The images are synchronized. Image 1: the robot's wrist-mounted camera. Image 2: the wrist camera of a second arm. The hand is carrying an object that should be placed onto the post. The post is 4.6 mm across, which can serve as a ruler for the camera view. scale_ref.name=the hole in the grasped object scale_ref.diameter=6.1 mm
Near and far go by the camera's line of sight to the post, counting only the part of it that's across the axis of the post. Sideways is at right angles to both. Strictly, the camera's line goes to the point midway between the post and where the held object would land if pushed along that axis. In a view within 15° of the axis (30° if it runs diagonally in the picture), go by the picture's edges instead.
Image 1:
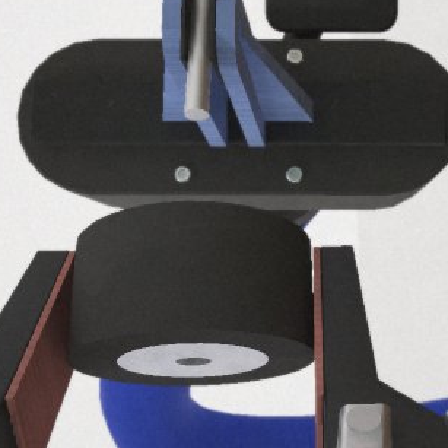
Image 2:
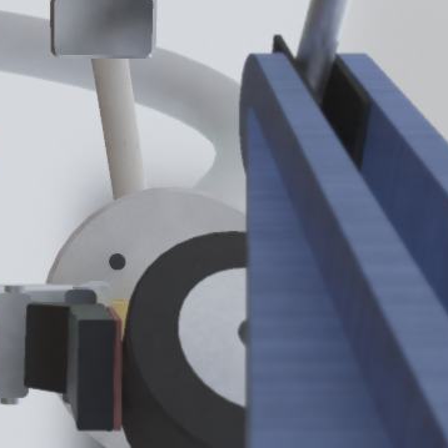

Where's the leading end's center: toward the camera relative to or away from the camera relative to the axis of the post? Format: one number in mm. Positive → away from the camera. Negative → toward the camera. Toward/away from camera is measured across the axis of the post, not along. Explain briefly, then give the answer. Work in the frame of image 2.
Image 2: leading end at (256, 334), post at (273, 205)
Image 1: leading end at (195, 244), post at (196, 114)
Let g be the gap along the axis, d the offset away from image 2's camera, and s the offset to the right in image 2
s ≈ 3.0 mm
In image 2 it looks 20.5 mm out along the axis: 0.64 g - 0.77 d + 0.01 s = 20.5
In image 1 it looks 23.8 mm out along the axis: 0.87 g - 0.43 d + 0.26 s = 23.8
Solving: g = 22.6 mm, d = -7.8 mm
=> -7.8
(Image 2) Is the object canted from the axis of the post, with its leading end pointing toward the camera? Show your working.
Leading end at (256, 334)
20 mm back along its center line: (235, 394)
If it were straight, that would be at (238, 392)
The difference has a component of 2.8 px toward the camera
At about 5.22 px/mm, that's 2.8 / 5.22 = 0.5 mm
Its rear end leans asin(0.5 / 20) = 1° that way, so its leading end points away from the camera
=> no
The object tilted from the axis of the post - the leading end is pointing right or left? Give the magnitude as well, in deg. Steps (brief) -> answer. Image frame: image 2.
Leading end at (256, 334)
20 mm back along its center line: (235, 394)
If it were straight, that would be at (238, 392)
The difference has a component of 2.5 px left
At about 5.89 px/mm, that's 2.5 / 5.89 = 0.4 mm
Its rear end leans asin(0.4 / 20) = 1° that way, so its leading end points right
=> 1° right
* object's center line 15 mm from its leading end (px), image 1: (194, 325)
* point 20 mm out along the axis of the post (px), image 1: (190, 212)
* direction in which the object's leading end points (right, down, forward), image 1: [-0.04, -0.89, 0.45]
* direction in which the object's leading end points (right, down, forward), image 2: [0.04, -0.74, -0.67]
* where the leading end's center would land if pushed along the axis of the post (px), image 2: (282, 251)
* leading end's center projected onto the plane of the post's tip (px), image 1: (201, 135)
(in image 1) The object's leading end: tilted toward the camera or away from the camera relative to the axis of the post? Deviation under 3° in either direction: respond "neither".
neither
